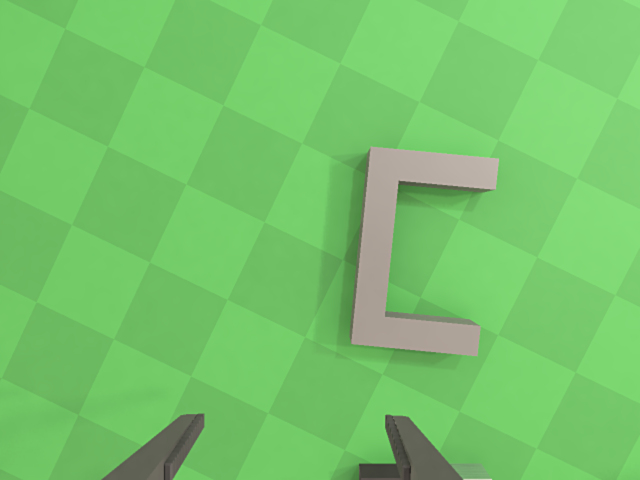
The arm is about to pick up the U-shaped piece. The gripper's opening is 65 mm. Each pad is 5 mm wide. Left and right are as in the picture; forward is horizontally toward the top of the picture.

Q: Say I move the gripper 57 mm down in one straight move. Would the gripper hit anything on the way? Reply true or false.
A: false

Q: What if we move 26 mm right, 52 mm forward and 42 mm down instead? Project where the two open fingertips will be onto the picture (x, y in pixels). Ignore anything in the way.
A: (288, 264) and (425, 264)

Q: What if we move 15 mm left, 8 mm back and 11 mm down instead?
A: (175, 424) and (340, 425)
